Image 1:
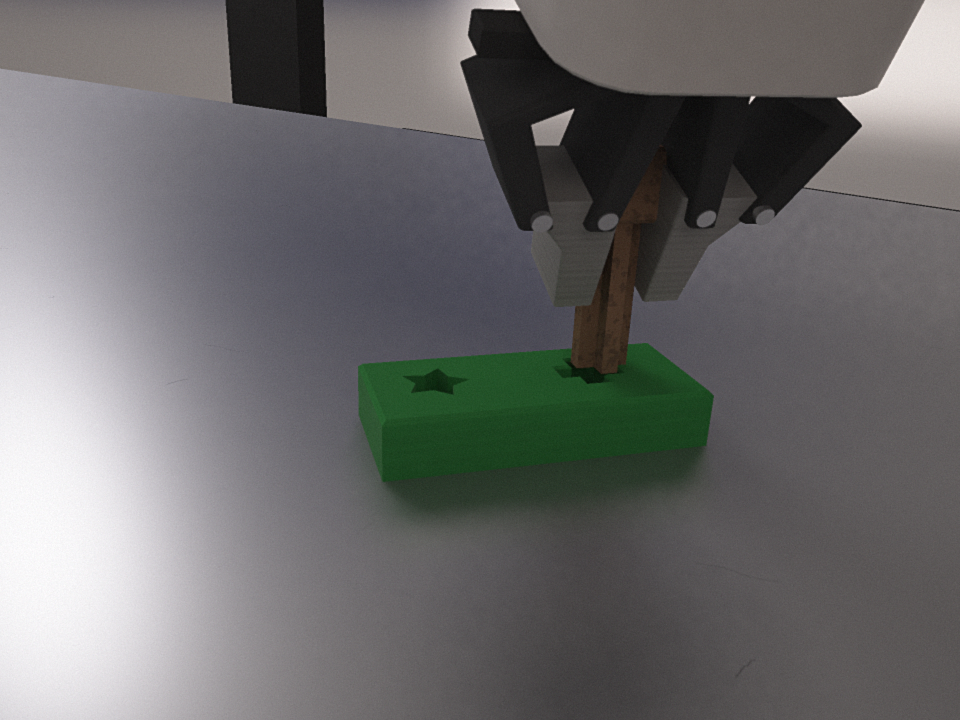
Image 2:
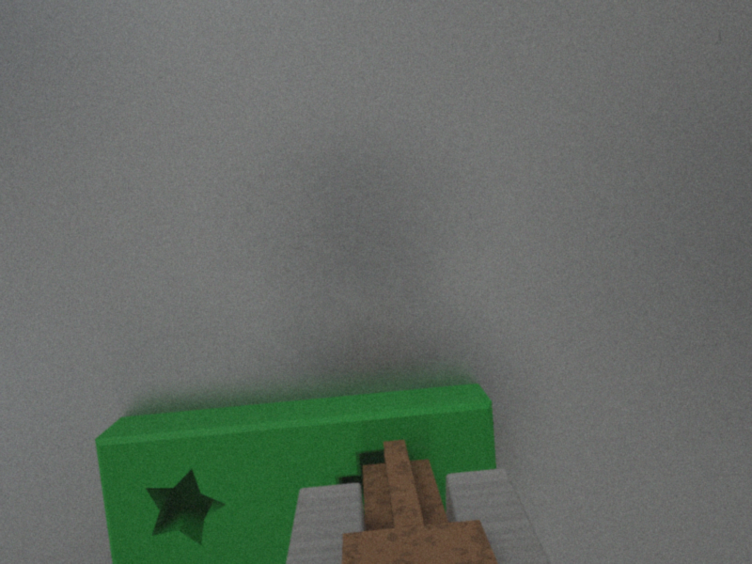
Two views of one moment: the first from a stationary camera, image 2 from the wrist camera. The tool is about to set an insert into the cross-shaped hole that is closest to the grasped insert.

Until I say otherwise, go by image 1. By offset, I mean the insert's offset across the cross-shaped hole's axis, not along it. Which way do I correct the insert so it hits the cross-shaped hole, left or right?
left
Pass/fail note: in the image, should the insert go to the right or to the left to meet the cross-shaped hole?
To the left
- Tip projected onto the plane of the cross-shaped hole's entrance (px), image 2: (396, 472)
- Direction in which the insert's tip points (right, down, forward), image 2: [-0.04, -0.10, 0.99]
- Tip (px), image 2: (396, 472)
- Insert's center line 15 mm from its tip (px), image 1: (603, 308)
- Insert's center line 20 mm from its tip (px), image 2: (404, 520)
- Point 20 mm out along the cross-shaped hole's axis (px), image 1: (594, 295)
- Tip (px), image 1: (598, 363)
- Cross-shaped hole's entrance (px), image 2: (377, 489)
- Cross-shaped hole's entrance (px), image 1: (588, 369)
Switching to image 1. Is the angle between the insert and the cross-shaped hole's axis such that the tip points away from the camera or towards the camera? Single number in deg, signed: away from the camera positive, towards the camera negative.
0
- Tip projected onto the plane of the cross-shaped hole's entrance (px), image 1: (598, 363)
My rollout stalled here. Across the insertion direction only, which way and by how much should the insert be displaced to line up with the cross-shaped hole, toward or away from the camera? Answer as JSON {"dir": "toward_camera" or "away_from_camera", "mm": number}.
{"dir": "toward_camera", "mm": 4.8}
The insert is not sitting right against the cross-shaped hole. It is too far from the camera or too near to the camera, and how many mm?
Too far from the camera, by 4.8 mm.
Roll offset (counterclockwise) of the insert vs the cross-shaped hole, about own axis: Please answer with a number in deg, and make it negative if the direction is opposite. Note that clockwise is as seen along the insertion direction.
0
